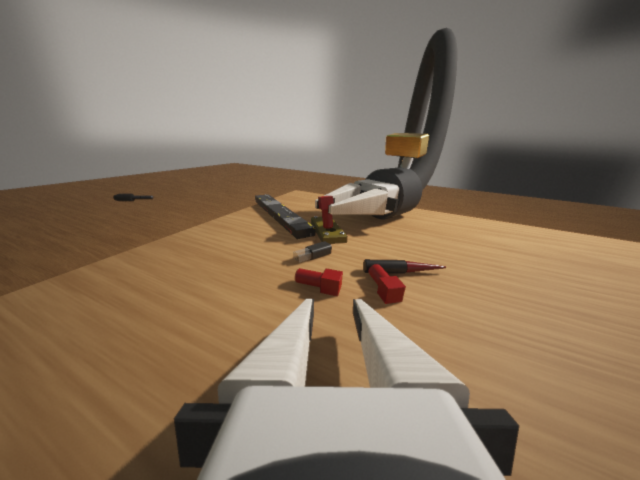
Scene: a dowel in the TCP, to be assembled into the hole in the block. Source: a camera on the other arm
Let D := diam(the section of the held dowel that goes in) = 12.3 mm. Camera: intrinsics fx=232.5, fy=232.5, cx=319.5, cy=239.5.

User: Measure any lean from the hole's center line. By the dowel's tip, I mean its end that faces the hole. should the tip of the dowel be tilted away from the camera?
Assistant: yes
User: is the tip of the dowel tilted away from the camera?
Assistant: no
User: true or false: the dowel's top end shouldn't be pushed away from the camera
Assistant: true
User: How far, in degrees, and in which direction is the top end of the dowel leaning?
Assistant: 9° to the left
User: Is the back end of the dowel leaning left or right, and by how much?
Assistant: Left, 9°
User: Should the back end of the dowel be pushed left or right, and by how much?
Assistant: Right, 9°
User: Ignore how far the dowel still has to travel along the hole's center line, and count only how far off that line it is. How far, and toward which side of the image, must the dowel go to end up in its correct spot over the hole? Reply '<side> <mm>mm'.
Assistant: right 3mm
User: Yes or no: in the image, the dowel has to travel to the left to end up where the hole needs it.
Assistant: No
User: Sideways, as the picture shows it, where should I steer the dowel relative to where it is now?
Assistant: Further right
